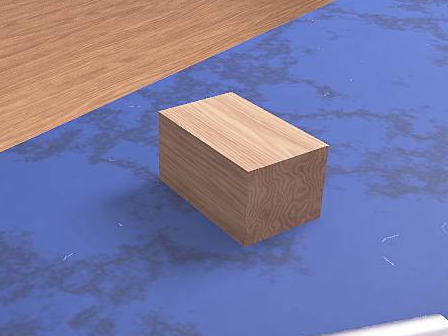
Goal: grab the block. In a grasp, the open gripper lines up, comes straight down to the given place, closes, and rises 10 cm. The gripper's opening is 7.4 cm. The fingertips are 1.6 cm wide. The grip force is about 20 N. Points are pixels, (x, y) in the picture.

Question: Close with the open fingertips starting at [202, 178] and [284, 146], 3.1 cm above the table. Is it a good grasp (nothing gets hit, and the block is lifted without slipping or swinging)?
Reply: Yes
